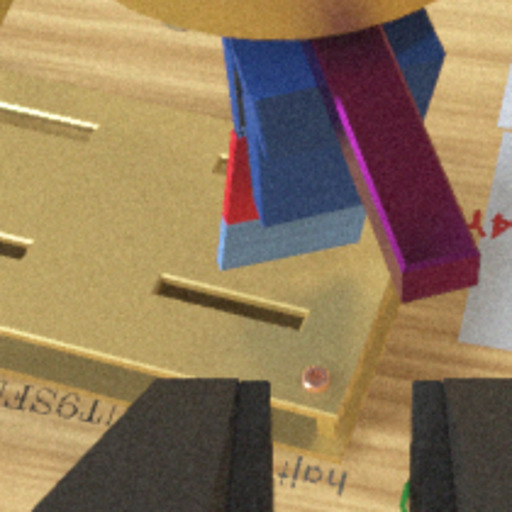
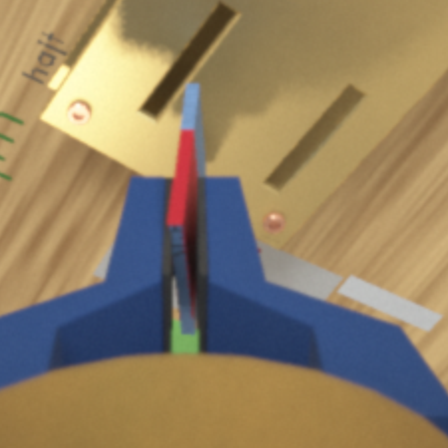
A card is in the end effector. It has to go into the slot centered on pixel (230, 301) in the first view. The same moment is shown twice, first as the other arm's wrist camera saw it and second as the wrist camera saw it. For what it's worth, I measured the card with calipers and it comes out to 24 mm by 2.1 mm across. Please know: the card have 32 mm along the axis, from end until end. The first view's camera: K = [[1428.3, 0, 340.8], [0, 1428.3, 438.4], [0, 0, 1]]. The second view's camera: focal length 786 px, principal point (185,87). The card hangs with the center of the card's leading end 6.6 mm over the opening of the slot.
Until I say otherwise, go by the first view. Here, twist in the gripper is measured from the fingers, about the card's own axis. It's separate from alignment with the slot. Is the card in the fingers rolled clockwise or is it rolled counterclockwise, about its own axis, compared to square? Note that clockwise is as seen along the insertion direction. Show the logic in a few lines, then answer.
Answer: Across its leading end, its midline runs from (219,266) to (357,238)
Square in the fingers, that would run from (217,262) to (358,242)
So it's rolled about 4° counterclockwise
Final answer: Counterclockwise
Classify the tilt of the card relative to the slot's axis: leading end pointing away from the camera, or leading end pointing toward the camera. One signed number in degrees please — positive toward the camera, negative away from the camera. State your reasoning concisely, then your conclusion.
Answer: Leading end at (289,252)
10 mm back along its center line: (295,214)
If it were straight, that would be at (285,211)
The difference has a component of 2.9 px toward the camera
At about 4.85 px/mm, that's 2.9 / 4.85 = 0.6 mm
Its back end leans asin(0.6 / 10) = 3° that way, so its leading end points away from the camera
Final answer: -3
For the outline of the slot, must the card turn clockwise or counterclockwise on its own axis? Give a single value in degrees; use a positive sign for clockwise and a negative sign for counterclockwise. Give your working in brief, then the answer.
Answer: Across its leading end, its midline runs from (219,266) to (357,238)
Matched to the slot, that would run from (220,228) to (357,276)
So it's rolled about 38° counterclockwise
Final answer: 38
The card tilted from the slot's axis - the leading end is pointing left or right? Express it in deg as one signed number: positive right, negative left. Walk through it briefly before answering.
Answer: Leading end at (289,252)
10 mm back along its center line: (295,214)
If it were straight, that would be at (285,211)
The difference has a component of 9.8 px right
At about 6.33 px/mm, that's 9.8 / 6.33 = 1.5 mm
Its back end leans asin(1.5 / 10) = 9° that way, so its leading end points left
Final answer: -9
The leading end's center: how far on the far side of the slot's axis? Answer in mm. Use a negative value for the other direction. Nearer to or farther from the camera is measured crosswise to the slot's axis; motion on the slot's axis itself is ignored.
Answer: 3.6
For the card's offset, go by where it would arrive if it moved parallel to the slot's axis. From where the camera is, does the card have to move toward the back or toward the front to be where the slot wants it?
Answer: front
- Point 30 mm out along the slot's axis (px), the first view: (211,178)
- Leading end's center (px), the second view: (197,138)
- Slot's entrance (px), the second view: (186,65)
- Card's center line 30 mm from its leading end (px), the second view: (183,272)
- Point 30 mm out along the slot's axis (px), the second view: (187,159)
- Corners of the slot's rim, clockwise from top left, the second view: (220,3), (238,14), (155,122), (138,112)
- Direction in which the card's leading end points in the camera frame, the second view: [0.08, -0.59, 0.80]
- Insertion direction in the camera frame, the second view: [0.00, -0.47, 0.88]
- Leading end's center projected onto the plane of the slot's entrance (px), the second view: (197,119)
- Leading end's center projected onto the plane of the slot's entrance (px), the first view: (291,277)
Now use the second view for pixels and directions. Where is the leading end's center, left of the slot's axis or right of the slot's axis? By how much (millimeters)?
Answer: Right, 1.7 mm
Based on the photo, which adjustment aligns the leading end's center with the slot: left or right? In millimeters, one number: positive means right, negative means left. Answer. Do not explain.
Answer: -1.7
